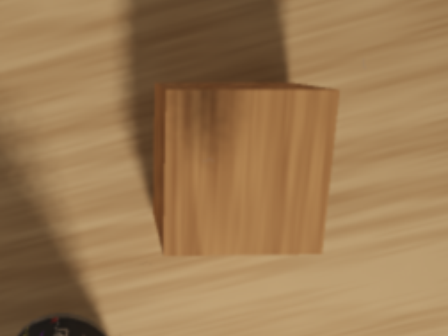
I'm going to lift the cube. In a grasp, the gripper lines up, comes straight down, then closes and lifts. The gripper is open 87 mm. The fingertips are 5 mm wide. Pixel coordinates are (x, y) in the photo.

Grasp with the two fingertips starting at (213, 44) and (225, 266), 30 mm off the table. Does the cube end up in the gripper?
Yes.
